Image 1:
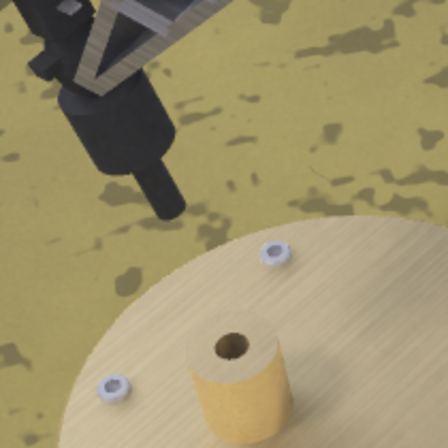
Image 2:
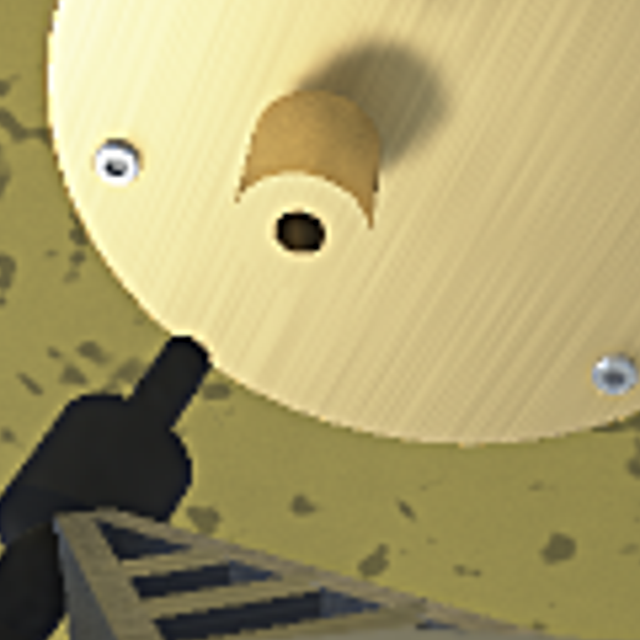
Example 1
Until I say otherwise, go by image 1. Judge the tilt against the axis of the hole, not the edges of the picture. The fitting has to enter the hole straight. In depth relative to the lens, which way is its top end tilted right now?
Away from the lens
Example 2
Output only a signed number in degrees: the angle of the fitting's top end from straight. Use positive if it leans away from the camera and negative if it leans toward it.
8
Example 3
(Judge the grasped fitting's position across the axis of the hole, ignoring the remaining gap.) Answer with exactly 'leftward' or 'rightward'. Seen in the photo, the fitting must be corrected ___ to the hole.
rightward
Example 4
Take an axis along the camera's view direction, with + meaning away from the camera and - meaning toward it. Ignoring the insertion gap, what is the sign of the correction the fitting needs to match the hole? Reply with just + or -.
-
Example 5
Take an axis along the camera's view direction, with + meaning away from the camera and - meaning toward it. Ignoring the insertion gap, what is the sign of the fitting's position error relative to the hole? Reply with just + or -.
+
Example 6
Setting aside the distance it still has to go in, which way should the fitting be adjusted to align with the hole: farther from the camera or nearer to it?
Nearer
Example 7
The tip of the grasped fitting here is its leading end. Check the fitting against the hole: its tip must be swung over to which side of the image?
Left
